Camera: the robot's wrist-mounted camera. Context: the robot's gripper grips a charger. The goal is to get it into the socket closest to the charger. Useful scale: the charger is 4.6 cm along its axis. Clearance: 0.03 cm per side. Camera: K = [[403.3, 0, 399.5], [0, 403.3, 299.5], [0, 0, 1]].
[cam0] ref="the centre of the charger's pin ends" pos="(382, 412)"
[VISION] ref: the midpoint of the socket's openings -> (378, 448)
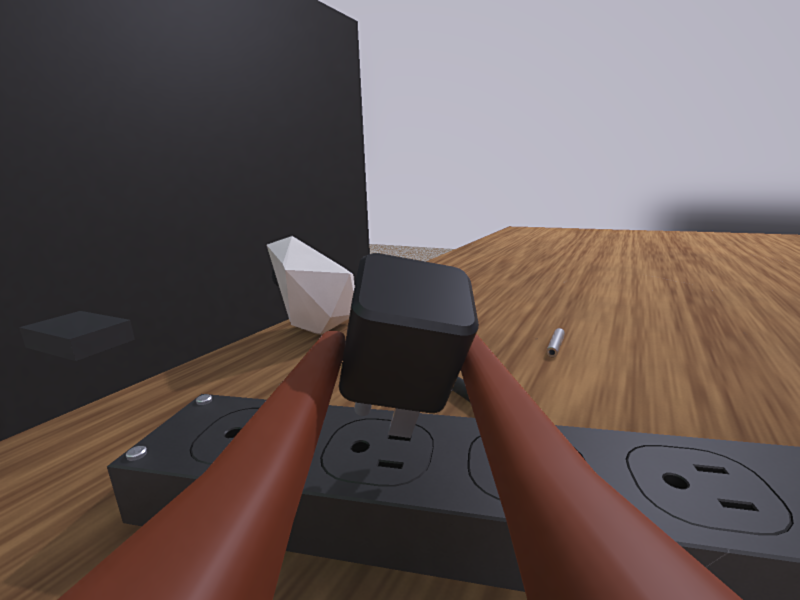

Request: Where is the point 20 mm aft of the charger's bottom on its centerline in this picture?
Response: (395, 366)
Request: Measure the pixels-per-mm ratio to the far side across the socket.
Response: 2.1
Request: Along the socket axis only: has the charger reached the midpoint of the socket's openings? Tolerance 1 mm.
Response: No
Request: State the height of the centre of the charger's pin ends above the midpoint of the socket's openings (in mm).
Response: 13.7
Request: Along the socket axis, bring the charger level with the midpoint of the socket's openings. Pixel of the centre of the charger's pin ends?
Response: (384, 453)
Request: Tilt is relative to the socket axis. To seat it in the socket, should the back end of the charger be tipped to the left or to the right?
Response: left
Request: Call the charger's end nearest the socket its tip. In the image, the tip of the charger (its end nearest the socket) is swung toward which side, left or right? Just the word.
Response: left
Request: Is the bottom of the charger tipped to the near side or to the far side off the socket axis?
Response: Far side
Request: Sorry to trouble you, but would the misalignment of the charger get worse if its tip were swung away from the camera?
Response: Yes
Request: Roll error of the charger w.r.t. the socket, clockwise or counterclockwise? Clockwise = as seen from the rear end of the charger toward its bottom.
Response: Counterclockwise
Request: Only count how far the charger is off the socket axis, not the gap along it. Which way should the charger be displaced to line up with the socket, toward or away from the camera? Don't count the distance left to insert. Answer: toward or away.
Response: away
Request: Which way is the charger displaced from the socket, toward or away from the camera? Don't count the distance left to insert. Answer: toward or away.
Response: toward
